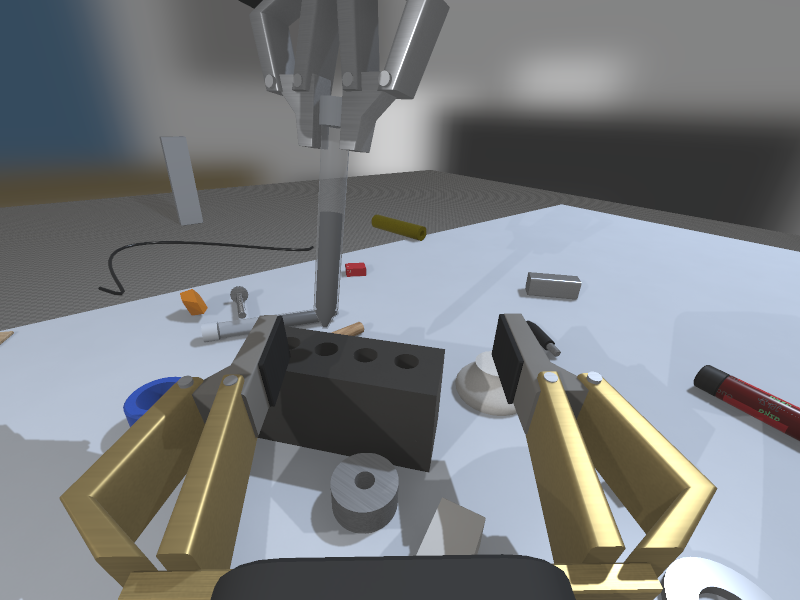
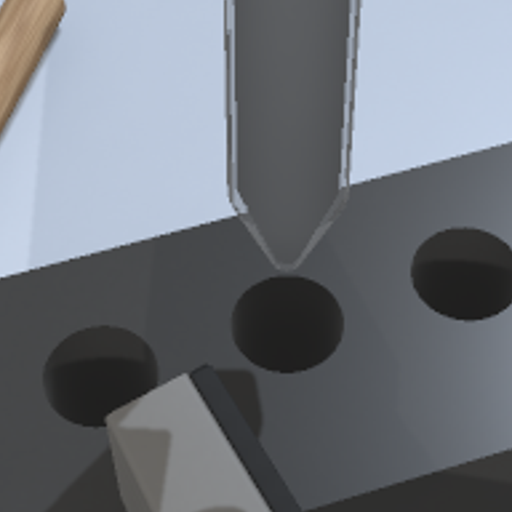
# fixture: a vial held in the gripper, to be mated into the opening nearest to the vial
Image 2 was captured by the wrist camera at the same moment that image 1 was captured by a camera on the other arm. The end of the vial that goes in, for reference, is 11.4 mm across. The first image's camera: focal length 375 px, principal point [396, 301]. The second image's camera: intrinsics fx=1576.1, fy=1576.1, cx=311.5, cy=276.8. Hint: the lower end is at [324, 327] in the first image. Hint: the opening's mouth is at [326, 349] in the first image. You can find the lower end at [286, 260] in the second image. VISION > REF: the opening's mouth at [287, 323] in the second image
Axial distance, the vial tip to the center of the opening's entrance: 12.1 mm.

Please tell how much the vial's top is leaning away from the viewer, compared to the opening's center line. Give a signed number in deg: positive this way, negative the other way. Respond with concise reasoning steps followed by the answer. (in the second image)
If it were straight, the vial would be seen about 33° from end-on
It's seen about 41° from end-on
Its top leans 41 - 33 = 8° away from the viewer, so its lower end points toward the viewer
Answer: +8
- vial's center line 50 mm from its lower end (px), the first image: [330, 223]
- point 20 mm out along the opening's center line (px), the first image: [323, 313]
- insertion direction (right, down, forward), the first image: [-0.03, 0.89, 0.45]
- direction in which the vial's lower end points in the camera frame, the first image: [-0.12, 0.93, 0.35]
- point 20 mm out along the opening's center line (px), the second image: [285, 214]
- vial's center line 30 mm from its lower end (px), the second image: [291, 25]
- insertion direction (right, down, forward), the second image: [-0.01, 0.54, 0.84]
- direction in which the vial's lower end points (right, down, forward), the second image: [-0.03, 0.65, 0.76]
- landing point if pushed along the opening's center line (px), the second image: [287, 323]
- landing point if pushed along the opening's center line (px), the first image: [326, 349]
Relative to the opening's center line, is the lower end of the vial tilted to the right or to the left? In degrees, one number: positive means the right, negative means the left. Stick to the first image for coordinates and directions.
-6
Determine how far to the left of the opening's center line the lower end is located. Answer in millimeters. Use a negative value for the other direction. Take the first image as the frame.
0.0
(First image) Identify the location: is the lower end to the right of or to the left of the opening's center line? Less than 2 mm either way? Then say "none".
none
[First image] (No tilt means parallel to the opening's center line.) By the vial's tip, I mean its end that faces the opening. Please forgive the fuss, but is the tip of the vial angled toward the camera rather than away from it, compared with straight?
Yes
